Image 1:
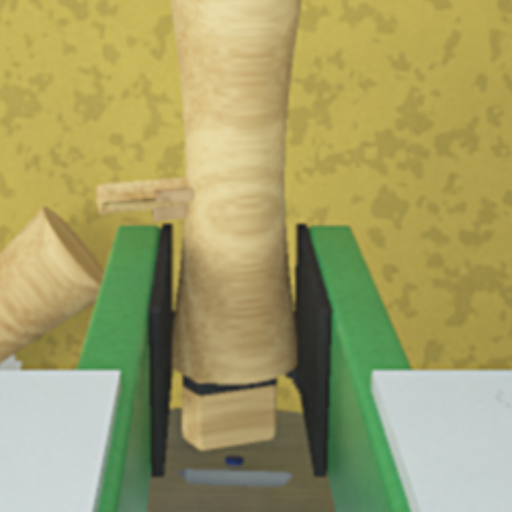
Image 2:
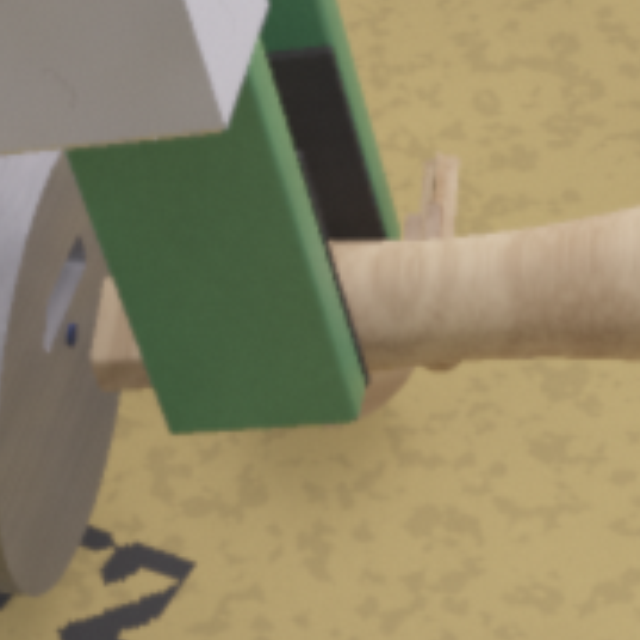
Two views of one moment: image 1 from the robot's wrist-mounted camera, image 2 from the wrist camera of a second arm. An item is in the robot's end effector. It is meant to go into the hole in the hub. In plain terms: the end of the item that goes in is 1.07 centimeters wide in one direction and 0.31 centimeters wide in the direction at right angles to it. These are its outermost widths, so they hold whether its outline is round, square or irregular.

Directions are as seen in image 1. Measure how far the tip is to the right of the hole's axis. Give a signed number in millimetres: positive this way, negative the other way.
-0.3
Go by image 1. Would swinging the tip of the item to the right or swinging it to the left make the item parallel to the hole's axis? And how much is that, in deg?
1° left
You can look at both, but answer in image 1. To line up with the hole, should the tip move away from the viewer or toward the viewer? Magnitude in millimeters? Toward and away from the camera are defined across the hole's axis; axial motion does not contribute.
4.1 mm toward
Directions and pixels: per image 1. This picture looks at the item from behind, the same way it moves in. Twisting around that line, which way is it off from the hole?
Counterclockwise.
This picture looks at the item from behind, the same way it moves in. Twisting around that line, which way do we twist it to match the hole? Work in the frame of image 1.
Clockwise.
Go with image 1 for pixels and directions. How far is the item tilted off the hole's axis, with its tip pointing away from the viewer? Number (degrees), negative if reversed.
14
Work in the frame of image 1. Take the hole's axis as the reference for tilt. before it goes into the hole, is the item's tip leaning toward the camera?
no
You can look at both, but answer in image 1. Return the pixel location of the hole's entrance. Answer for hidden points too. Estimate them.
(235, 477)
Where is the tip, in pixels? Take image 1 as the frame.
(233, 437)
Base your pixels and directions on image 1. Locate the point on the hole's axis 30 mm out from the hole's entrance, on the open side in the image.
(244, 189)
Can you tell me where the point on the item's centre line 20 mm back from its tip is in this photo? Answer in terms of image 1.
(234, 263)
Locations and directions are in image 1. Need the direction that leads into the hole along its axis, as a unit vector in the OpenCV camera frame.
[-0.03, 1.00, 0.01]
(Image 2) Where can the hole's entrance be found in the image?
(65, 288)
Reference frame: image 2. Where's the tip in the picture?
(103, 329)
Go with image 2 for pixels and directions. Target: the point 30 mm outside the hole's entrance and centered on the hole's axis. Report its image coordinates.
(424, 333)
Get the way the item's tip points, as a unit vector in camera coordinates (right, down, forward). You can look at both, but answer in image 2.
[-0.95, 0.09, 0.29]
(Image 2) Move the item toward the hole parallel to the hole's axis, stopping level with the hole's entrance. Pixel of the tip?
(69, 324)
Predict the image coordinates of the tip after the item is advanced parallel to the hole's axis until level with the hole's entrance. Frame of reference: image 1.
(232, 464)
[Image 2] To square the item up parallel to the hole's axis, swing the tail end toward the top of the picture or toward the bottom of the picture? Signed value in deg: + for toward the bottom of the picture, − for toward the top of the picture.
11
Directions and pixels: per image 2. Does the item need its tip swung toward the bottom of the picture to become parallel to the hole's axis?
No
